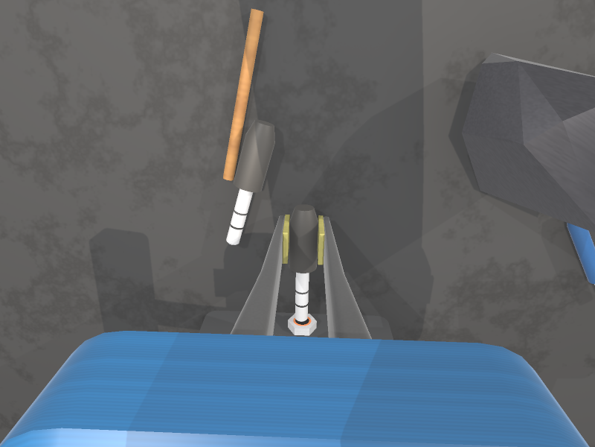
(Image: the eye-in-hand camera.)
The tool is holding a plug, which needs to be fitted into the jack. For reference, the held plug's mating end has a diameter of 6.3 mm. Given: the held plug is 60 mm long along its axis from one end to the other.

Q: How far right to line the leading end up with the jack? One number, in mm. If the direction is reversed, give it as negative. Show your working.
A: Leading end at (301, 319), jack at (302, 320)
Gap along the axis ≈ 1.2 mm
Pushed straight in, it lands at (301, 321)
Its miss has a component of 1.1 px left
Scale that way ≈ 1.97 px/mm
Offset = 1.1 / 1.97 = 0.6 mm
So: 0.6

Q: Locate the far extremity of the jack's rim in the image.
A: (302, 316)

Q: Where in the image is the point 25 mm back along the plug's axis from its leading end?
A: (302, 275)

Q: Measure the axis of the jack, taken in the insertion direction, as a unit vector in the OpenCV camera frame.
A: [-0.02, 0.92, 0.38]

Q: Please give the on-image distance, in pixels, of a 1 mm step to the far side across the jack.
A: 1.2

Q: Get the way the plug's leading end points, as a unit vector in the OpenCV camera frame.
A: [-0.02, 0.92, 0.38]

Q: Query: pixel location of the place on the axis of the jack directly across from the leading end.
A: (302, 318)
